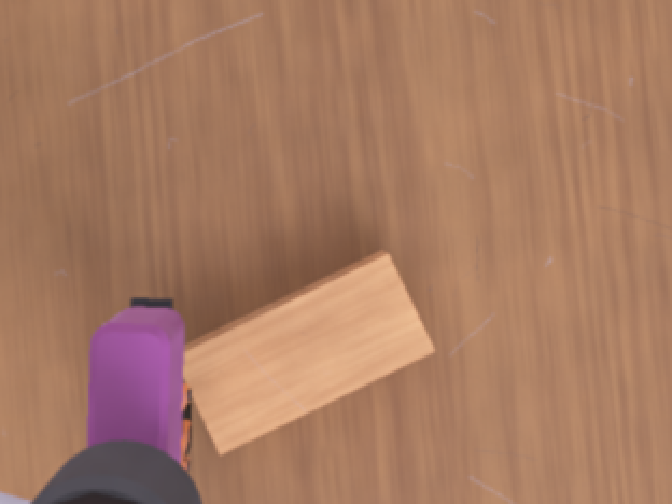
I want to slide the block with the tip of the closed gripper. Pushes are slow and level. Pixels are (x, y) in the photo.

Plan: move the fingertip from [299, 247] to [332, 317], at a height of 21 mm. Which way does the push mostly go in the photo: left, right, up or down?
down

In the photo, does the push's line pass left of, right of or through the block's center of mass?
Right of it

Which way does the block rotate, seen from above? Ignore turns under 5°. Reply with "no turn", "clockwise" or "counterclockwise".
clockwise
